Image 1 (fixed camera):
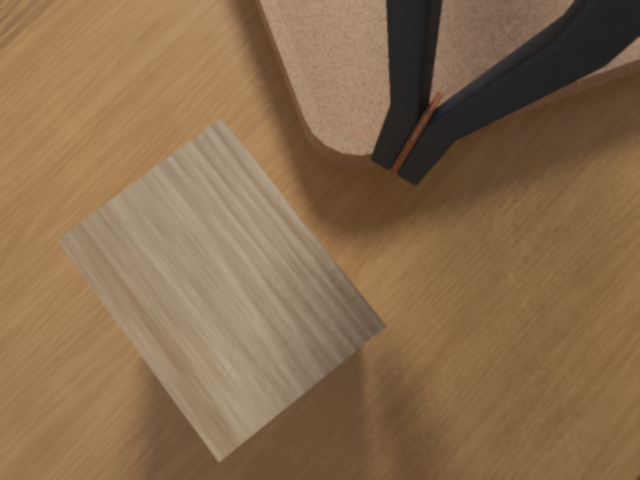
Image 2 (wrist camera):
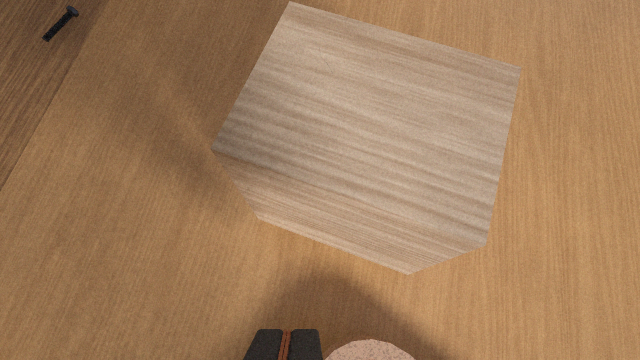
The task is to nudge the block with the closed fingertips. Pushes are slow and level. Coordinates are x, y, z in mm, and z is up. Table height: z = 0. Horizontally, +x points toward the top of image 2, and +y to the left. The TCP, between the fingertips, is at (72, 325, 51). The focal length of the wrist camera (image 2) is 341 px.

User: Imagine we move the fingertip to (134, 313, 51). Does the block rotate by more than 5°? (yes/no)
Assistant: yes

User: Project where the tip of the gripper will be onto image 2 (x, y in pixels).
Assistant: (323, 165)

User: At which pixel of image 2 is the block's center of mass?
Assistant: (358, 161)
